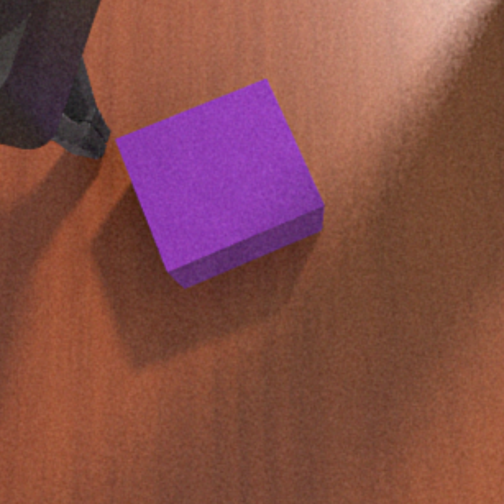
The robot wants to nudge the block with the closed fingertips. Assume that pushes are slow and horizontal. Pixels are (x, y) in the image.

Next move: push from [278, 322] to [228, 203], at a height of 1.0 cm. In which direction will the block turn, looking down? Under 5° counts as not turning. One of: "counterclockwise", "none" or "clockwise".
none
